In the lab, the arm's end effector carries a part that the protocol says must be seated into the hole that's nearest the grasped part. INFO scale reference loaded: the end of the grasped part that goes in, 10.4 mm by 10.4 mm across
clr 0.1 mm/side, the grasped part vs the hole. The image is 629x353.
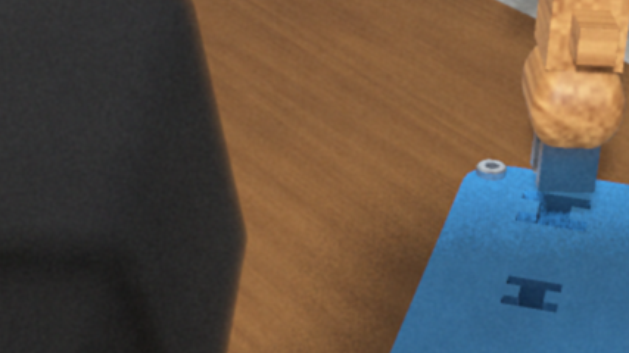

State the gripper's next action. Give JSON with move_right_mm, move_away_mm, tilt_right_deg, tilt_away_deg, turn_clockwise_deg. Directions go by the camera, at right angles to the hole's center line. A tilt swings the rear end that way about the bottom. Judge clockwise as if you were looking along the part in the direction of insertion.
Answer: {"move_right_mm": -2.9, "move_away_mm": 2.7, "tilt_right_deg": 0, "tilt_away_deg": 2, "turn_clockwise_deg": 15}
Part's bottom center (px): (561, 179)
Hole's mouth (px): (532, 293)
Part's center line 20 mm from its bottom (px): (573, 80)
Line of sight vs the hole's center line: 59 degrees
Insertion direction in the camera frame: [-0.08, 0.93, 0.36]
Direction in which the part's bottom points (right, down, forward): [-0.08, 0.91, 0.40]
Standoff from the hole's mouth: 26 mm
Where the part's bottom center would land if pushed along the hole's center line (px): (546, 302)
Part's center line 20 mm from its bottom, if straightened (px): (574, 78)
